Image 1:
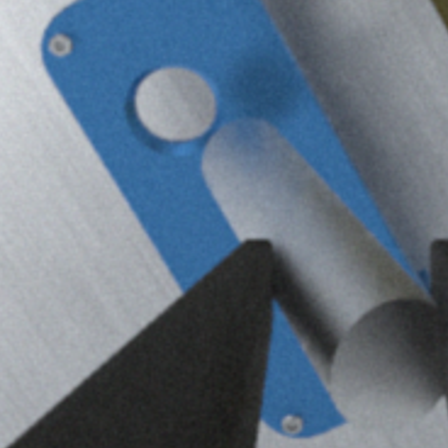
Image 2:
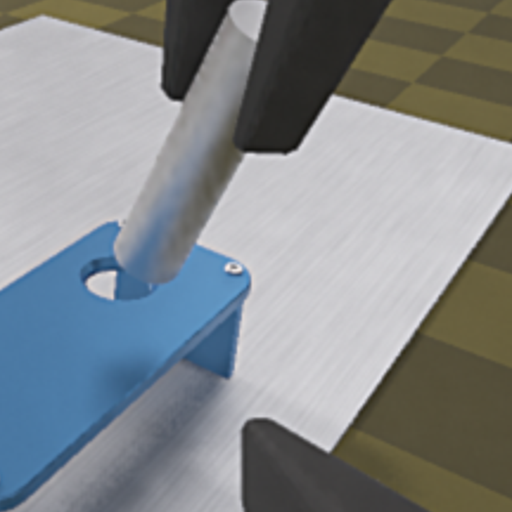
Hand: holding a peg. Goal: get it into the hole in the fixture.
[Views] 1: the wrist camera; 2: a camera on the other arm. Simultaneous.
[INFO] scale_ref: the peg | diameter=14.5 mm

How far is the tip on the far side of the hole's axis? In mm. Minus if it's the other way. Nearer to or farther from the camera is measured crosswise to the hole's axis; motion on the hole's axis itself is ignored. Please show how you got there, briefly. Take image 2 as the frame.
Image 2: tip at [147, 256], hole at [119, 277]
Image 1: tip at [245, 160], hole at [173, 109]
Let g be the gap along the axis, d the offset away from image 2's camera, and s the offset to the right in image 2
s ≈ 5.5 mm
In image 2 it looks 5.0 mm out along the axis: 0.85 g + 0.53 d - 0.01 s = 5.0
In image 1 it looks 14.3 mm across the axis (right is positive): -0.99 d + 0.13 s = 14.3
Solving: g = 14.5 mm, d = -13.7 mm
Answer: -13.7

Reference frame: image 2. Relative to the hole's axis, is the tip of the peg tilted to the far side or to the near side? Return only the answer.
Far side

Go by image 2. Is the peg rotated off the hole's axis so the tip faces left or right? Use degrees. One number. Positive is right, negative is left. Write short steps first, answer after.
Tip at [147, 256]
50 mm back along its center line: [242, 75]
If it were straight, that would be at [170, 28]
The difference has a component of 73.2 px right
At about 5.54 px/mm, that's 73.2 / 5.54 = 13.2 mm
Its rear end leans asin(13.2 / 50) = 15° that way, so its tip points left
Answer: -15
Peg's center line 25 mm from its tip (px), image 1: [290, 221]
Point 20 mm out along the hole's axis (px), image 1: [151, 160]
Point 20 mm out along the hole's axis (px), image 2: [126, 199]
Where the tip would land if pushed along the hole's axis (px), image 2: [141, 315]
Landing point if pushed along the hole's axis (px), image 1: [253, 123]

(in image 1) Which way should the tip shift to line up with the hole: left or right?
Left

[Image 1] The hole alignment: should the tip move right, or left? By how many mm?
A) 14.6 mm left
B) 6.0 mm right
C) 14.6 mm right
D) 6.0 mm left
A

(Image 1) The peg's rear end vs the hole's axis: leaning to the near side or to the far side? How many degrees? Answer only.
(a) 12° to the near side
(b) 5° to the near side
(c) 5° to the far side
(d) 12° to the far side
a

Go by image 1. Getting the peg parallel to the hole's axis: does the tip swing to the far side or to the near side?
Near side
